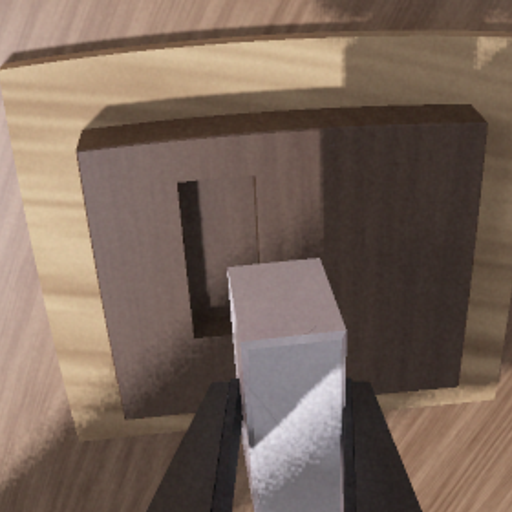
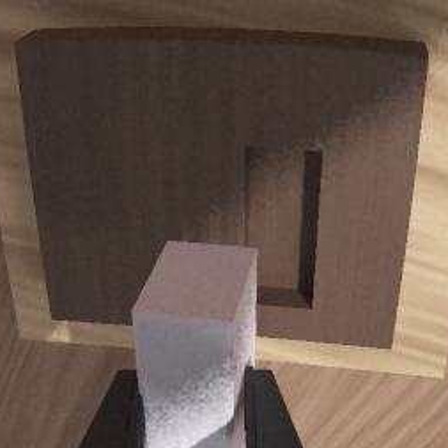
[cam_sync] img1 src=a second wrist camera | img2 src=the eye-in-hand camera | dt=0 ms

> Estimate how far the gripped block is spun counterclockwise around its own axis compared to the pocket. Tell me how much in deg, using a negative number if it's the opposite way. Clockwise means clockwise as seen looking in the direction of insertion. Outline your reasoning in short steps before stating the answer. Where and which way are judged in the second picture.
Across its leading end, its midline runs from (178, 330) to (251, 338)
Matched to the pocket, that would run from (178, 330) to (251, 338)
So it's rolled about 0°
Final answer: 0

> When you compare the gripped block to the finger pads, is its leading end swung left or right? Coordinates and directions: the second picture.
right

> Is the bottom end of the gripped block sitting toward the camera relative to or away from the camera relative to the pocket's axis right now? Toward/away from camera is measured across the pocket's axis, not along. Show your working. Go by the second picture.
The second picture: leading end at (214, 334), pocket at (280, 231)
The first picture: leading end at (277, 354), pocket at (222, 261)
Let g be the gap along the axis, d the offset away from the second picture's camera, and s the offset to the right in the second picture
s ≈ -7.2 mm
In the second picture it looks 20.1 mm out along the axis: 0.47 g + 0.88 d + 0.04 s = 20.1
In the first picture it looks 16.9 mm out along the axis: 0.49 g - 0.85 d - 0.19 s = 16.9
Solving: g = 37.3 mm, d = 3.2 mm
Final answer: away
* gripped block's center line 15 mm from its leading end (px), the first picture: (290, 409)
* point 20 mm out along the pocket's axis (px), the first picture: (227, 312)
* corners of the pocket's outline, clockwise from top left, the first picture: (176, 182), (255, 175), (263, 331), (194, 338)
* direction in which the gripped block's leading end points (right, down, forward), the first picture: [-0.18, -0.65, 0.74]
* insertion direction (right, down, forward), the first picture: [-0.15, -0.66, 0.74]
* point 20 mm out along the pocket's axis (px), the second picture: (270, 279)
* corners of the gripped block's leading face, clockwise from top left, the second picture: (174, 243), (252, 249), (250, 414), (182, 406)
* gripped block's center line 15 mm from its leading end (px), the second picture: (196, 387)
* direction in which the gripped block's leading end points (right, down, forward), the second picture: [0.18, -0.66, 0.73]
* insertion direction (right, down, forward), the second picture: [0.15, -0.65, 0.74]
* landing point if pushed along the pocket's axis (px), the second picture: (244, 236)
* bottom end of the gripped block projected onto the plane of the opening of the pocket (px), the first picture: (258, 250)

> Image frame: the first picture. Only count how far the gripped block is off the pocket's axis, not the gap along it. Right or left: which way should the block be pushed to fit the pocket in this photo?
It should be pushed to the left.
